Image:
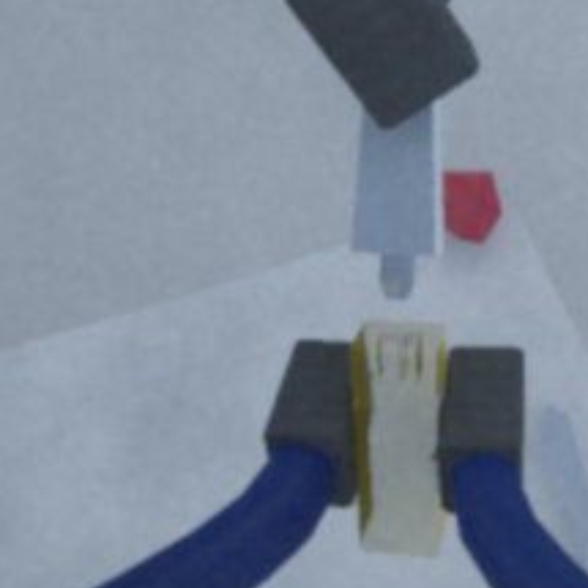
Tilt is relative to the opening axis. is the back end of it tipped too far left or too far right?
right
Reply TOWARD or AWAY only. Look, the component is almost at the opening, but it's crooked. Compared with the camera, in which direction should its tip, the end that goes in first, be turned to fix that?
AWAY
